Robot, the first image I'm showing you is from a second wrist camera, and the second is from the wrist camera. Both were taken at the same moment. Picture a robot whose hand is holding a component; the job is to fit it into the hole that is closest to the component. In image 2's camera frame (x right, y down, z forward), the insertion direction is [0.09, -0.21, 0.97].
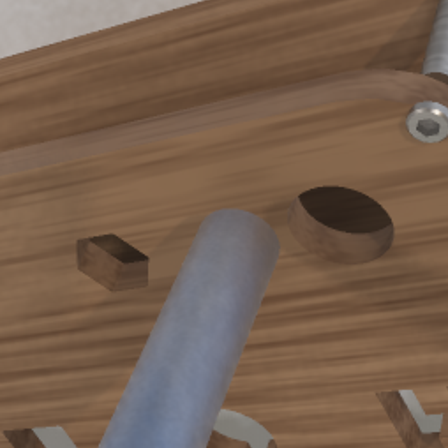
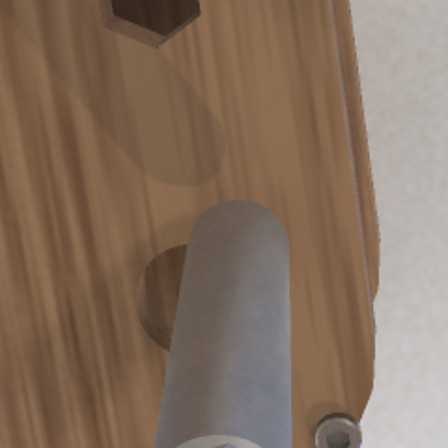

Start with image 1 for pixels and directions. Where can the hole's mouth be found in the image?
(340, 226)
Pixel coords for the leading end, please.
(241, 236)
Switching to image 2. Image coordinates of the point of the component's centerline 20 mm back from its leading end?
(232, 322)
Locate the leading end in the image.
(238, 243)
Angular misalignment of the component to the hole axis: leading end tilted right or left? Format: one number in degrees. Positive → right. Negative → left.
-5
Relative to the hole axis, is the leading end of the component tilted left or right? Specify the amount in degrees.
5 degrees left
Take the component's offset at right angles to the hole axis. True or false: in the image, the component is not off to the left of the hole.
True
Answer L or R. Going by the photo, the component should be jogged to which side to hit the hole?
L
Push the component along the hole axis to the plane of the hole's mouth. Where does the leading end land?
(246, 219)
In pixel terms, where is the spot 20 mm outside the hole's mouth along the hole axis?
(168, 380)
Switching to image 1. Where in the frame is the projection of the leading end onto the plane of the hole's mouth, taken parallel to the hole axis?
(254, 198)
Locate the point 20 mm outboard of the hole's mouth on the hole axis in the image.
(308, 334)
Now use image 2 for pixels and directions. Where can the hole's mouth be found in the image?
(196, 302)
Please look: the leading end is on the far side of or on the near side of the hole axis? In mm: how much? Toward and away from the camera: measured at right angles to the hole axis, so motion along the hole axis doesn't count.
12 mm to the near side
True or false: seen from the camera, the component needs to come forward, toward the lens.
False
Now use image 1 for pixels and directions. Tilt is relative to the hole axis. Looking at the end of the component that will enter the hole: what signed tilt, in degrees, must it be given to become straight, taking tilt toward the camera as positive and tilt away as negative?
5°
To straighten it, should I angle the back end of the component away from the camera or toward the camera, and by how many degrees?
Away from the camera, 5 degrees
